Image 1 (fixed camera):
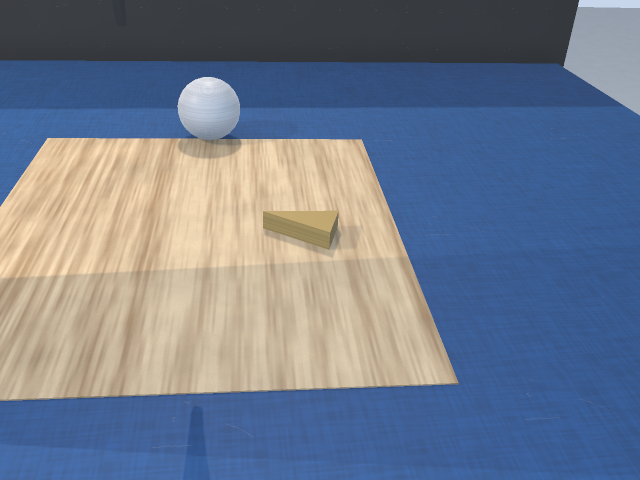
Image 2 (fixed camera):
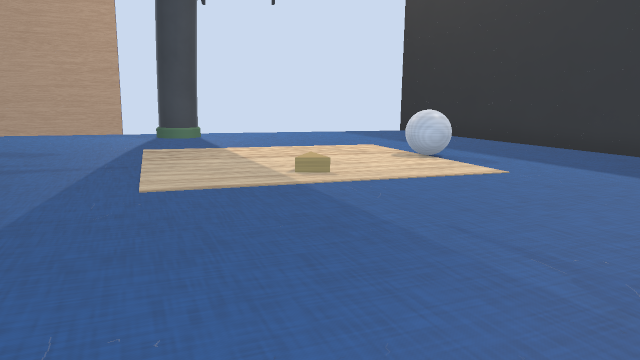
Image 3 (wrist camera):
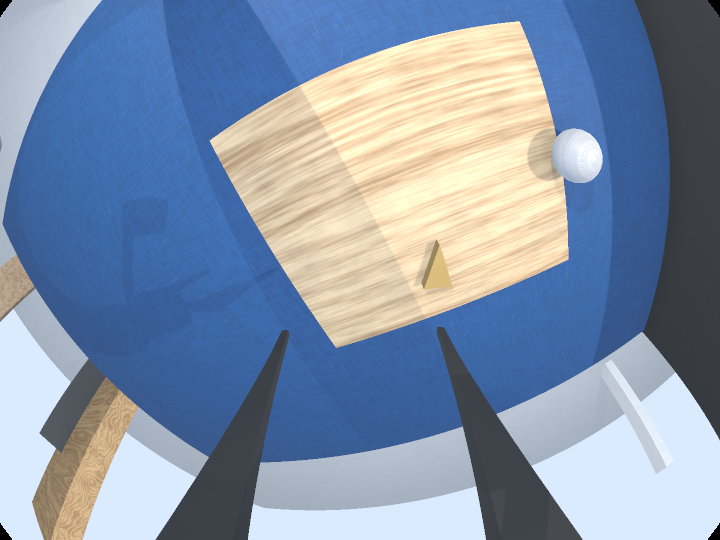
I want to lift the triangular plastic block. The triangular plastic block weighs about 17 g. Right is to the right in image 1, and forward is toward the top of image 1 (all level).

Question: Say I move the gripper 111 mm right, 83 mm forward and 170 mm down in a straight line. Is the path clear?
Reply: Yes
